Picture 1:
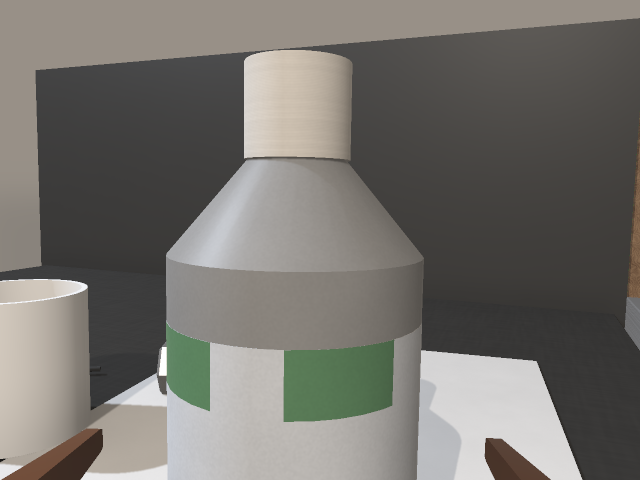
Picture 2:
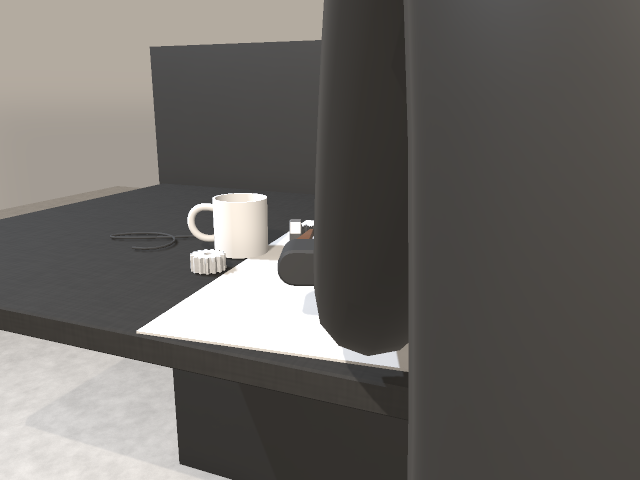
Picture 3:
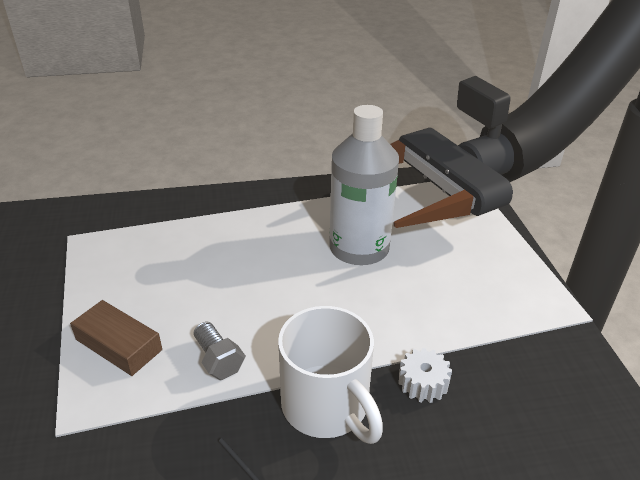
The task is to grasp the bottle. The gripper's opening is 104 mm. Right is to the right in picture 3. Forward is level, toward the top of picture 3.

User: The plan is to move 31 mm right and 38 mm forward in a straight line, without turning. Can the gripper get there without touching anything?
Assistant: Yes
